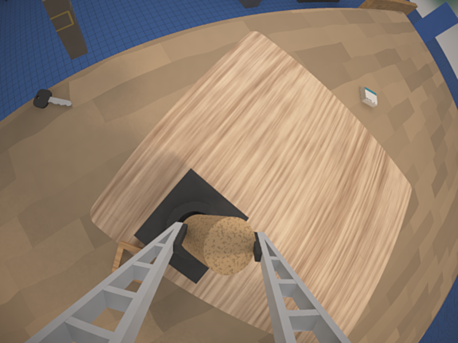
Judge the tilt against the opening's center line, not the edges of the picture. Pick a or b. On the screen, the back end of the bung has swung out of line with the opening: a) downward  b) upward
a

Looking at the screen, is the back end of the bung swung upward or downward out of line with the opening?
downward

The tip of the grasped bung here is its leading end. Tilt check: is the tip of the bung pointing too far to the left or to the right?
left

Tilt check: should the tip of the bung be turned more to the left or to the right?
right

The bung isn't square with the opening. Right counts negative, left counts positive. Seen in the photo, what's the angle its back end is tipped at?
-16°
